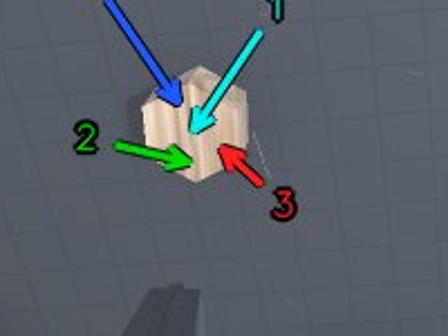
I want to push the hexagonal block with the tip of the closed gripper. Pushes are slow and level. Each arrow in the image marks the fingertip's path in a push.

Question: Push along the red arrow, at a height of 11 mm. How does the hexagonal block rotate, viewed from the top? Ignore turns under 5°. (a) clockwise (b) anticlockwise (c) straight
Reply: c
